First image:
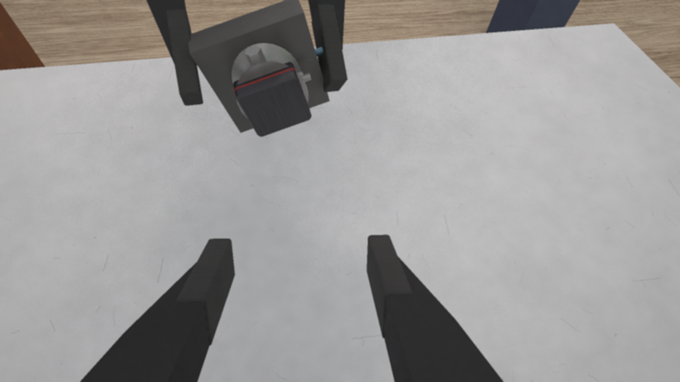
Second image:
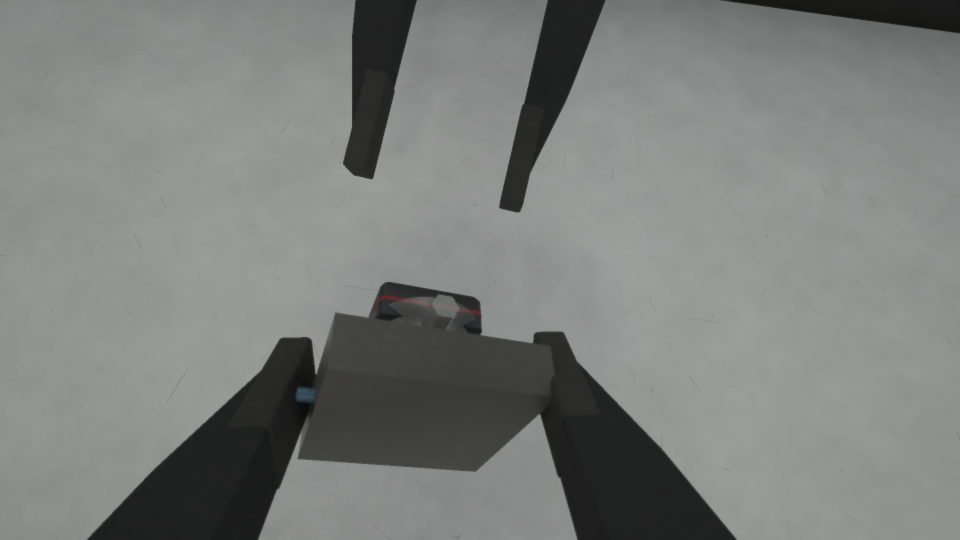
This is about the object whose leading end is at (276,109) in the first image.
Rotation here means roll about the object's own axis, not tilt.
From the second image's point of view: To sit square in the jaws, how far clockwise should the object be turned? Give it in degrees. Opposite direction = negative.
-18
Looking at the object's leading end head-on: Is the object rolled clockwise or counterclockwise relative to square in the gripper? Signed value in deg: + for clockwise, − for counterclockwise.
-18
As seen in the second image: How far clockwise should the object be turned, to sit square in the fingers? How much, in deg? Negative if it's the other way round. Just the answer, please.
-18
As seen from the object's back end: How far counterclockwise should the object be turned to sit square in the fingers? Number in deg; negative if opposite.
+18
